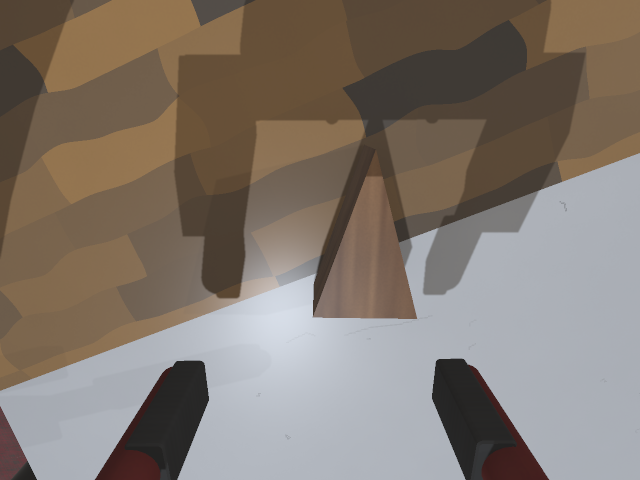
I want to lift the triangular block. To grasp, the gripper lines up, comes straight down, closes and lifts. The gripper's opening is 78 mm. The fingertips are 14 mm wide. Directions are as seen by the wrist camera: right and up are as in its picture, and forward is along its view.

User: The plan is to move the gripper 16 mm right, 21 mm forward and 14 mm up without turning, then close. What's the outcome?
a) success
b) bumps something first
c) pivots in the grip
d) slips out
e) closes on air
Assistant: e

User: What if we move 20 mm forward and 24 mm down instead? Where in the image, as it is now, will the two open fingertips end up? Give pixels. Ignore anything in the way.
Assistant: [223, 420] and [417, 418]

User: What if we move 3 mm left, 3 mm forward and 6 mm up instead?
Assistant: [201, 359] and [421, 357]
